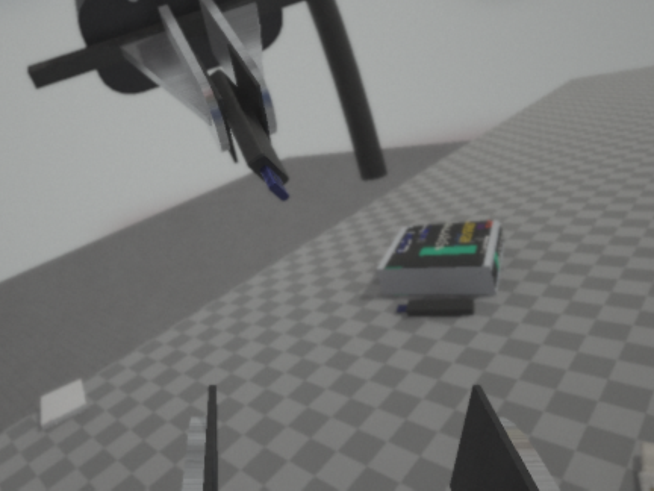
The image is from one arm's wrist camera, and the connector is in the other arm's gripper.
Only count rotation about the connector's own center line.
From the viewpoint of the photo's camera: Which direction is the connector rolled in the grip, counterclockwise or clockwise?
counterclockwise
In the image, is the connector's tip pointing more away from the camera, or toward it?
toward
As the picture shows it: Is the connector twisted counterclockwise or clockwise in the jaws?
counterclockwise
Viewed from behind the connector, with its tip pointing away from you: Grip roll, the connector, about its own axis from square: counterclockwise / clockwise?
clockwise
